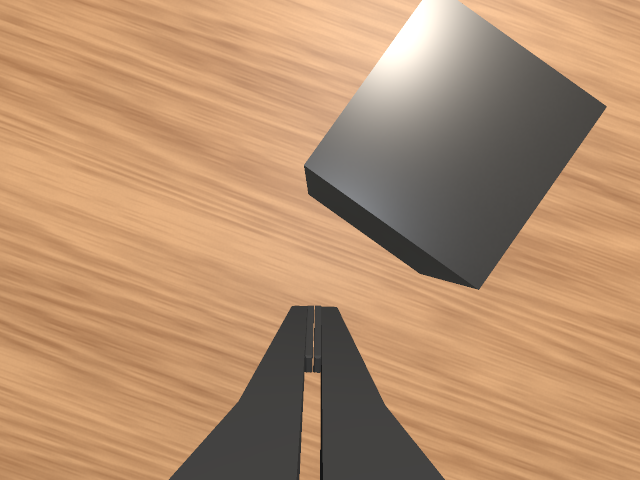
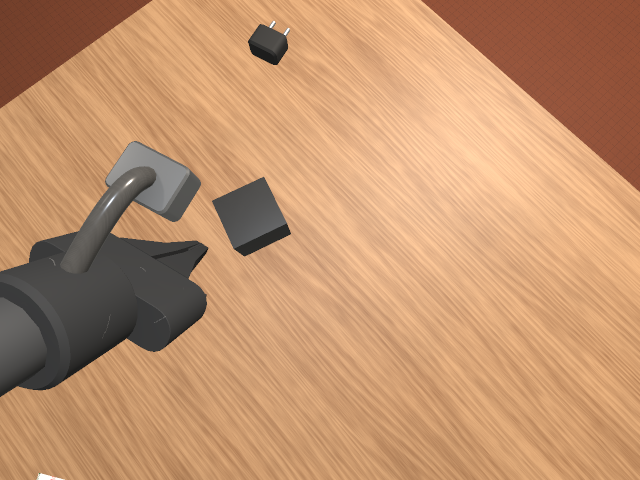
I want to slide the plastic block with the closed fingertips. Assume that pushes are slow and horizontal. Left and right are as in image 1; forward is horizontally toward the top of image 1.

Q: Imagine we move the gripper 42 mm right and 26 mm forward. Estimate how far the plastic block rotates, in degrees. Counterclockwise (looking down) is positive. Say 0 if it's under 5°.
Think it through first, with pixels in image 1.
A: The push goes from (314, 312) to (441, 231).
In image 1, it goes mostly right.
The center of mass is at (425, 159). Projected to the push's height, it's at (416, 166).
The push's line passes below the center of mass.
Pushing right, below the center of mass, turns it counterclockwise.
Answer: 26

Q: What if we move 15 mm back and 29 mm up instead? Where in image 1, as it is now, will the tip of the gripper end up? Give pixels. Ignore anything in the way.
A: (313, 399)
